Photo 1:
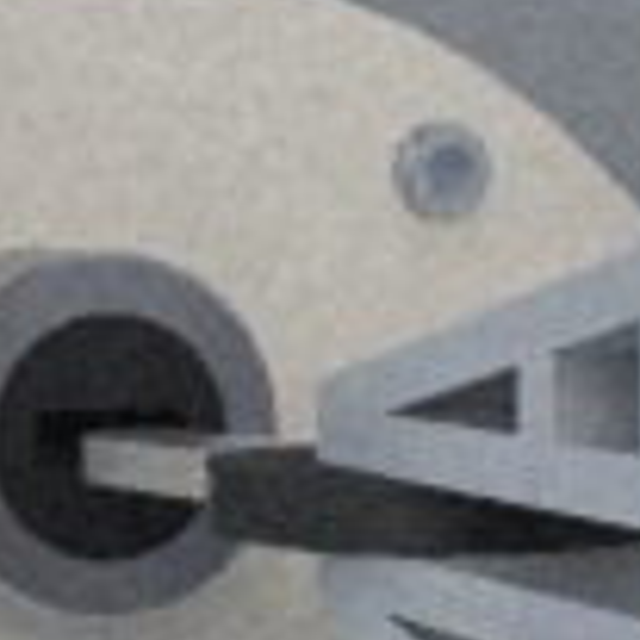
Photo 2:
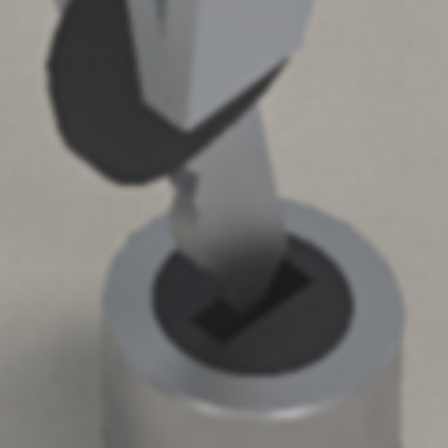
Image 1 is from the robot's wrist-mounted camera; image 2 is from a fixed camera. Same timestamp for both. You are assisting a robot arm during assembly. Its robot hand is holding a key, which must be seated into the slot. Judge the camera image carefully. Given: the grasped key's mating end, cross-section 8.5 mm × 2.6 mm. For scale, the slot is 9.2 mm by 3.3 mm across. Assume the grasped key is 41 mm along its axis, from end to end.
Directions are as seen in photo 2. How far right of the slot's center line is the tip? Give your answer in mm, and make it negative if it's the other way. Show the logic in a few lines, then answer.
Tip at (238, 295), slot at (252, 300)
Gap along the axis ≈ 0.4 mm
Pushed straight in, it lands at (238, 299)
Its miss has a component of 13.4 px left
Scale that way ≈ 14.1 px/mm
Offset = 13.4 / 14.1 = 1.0 mm
Answer: -1.0
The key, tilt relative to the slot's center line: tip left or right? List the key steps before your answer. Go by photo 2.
Tip at (238, 295)
10 mm back along its center line: (220, 212)
If it were straight, that would be at (240, 198)
The difference has a component of 19.2 px left
At about 14.31 px/mm, that's 19.2 / 14.31 = 1.3 mm
Its back end leans asin(1.3 / 10) = 7° that way, so its tip points right
Answer: right
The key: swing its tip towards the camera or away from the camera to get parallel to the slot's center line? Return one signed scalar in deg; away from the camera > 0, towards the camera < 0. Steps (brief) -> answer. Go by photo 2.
Tip at (238, 295)
10 mm back along its center line: (220, 212)
If it were straight, that would be at (240, 198)
The difference has a component of 13.7 px towards the camera
At about 10.44 px/mm, that's 13.7 / 10.44 = 1.3 mm
Its back end leans asin(1.3 / 10) = 7° that way, so its tip points away from the camera
Answer: -7
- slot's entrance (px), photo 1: (109, 437)
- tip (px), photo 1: (121, 450)
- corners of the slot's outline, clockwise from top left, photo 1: (33, 411), (184, 406), (184, 463), (33, 469)
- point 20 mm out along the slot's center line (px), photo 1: (235, 465)
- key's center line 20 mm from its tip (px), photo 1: (312, 477)
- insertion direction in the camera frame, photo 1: [-0.39, 0.00, 0.92]
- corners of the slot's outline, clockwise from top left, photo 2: (189, 319), (281, 255), (314, 281), (222, 346)
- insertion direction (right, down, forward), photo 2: [0.09, 0.81, 0.58]
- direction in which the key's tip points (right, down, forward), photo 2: [0.24, 0.72, 0.65]
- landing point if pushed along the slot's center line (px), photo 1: (119, 450)
